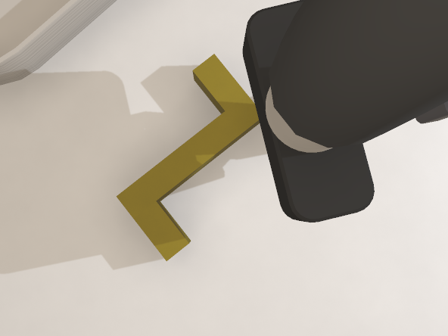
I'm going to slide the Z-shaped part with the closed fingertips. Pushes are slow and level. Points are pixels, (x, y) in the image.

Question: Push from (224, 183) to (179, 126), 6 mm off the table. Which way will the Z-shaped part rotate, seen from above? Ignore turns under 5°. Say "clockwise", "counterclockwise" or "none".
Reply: counterclockwise
